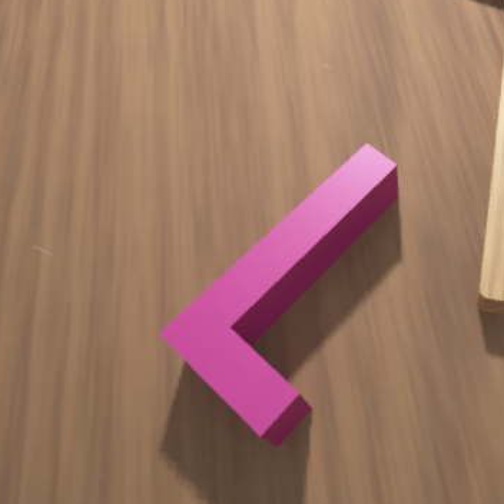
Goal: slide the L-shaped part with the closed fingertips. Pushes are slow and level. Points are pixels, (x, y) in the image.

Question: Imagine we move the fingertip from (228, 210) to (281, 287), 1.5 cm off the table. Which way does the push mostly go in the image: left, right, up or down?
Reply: down

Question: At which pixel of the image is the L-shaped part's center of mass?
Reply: (286, 286)

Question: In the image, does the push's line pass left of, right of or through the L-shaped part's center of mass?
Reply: Through it

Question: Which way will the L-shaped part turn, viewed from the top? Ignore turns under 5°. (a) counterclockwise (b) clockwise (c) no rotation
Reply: c
